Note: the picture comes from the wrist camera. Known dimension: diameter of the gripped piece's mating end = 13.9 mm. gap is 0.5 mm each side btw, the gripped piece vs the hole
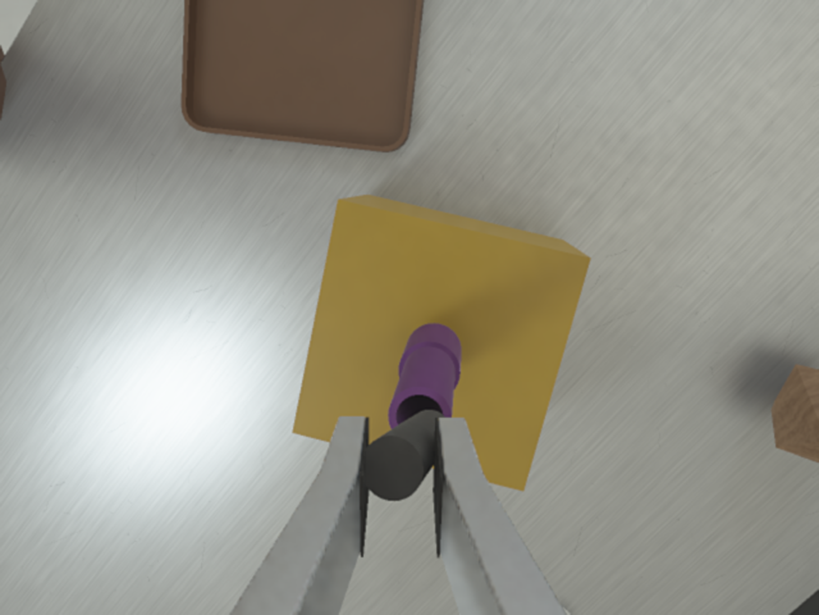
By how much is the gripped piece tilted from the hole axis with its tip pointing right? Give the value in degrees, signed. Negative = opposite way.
9
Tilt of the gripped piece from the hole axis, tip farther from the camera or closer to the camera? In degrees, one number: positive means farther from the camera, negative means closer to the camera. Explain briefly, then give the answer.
Tip at [429, 431]
30 mm back along its center line: [407, 453]
If it were straight, that would be at [422, 478]
The difference has a component of 20.2 px closer to the camera
At about 3.7 px/mm, that's 20.2 / 3.7 = 5.5 mm
Its tail end leans asin(5.5 / 30) = 11° that way, so its tip points farther from the camera
So: 11
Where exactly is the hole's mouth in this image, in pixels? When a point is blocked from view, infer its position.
[419, 417]
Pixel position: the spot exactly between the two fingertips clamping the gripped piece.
[401, 454]
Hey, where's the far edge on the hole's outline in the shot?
[415, 439]
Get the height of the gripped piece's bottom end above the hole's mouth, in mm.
8.5
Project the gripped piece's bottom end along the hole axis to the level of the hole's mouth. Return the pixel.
[431, 420]
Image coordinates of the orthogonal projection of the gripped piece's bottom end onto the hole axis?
[417, 427]
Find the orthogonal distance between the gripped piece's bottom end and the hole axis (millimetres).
3.8
